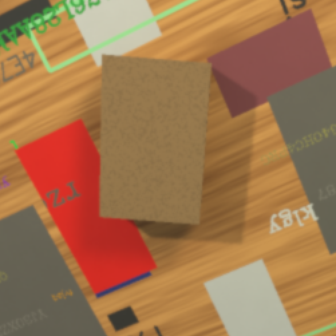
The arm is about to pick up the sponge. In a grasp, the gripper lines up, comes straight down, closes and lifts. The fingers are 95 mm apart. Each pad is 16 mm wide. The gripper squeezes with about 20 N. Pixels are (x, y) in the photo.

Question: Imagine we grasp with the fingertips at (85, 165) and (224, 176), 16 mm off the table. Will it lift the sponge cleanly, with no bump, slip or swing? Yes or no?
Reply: Yes
